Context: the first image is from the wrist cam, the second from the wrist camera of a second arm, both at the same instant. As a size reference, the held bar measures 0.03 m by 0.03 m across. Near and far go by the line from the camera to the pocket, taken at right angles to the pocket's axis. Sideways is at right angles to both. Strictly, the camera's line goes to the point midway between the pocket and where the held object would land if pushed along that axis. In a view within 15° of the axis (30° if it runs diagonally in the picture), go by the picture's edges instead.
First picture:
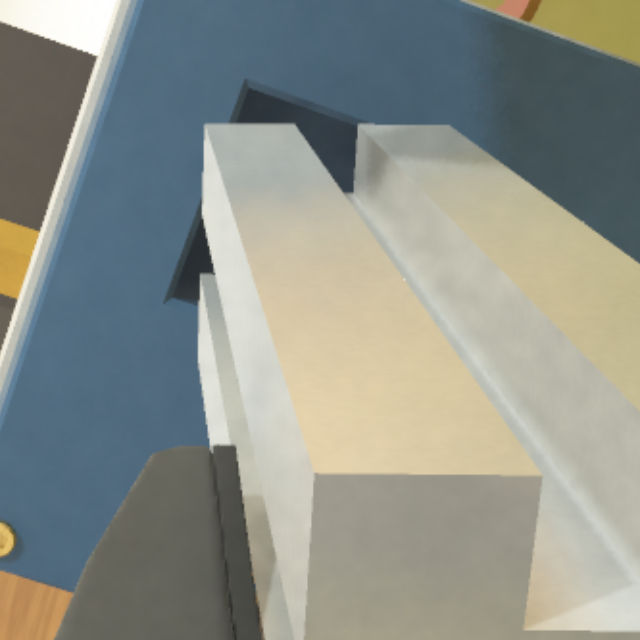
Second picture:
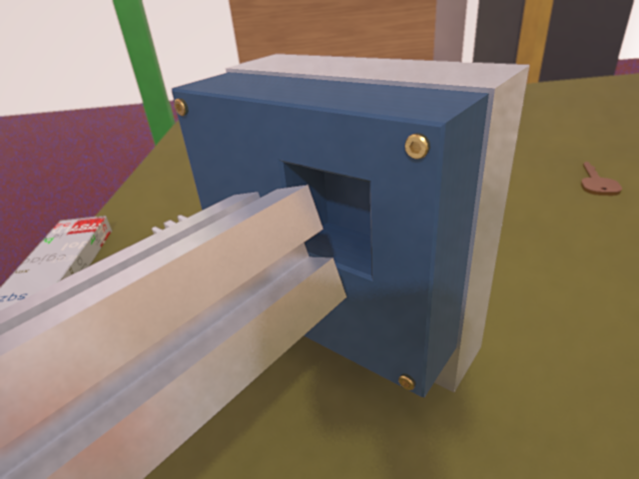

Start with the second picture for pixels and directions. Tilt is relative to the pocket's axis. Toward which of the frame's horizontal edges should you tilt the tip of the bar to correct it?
Toward the top edge
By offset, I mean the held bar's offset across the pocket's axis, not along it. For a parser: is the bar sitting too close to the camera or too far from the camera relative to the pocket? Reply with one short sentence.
It is too close to the camera.
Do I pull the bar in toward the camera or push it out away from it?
Push it out away from the camera, 2.2 mm.
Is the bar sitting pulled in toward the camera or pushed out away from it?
Pulled in toward the camera, 2.2 mm.
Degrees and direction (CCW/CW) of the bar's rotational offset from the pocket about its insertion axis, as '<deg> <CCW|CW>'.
19 CCW
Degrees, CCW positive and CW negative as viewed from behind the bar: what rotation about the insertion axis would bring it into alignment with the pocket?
-19°
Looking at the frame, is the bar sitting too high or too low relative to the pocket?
Too high
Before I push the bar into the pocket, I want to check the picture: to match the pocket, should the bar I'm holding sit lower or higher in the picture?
lower
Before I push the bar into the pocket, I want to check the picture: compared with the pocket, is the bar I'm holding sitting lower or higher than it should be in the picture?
higher
